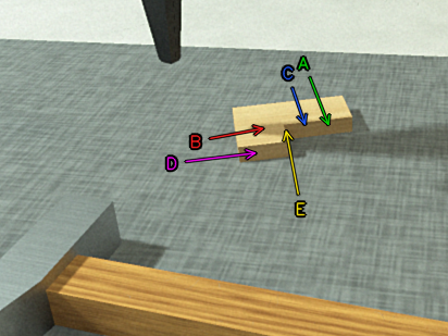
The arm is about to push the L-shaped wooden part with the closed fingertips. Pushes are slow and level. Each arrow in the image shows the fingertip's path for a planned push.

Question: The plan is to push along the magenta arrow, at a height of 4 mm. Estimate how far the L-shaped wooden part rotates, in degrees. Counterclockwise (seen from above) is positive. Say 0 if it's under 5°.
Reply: 14
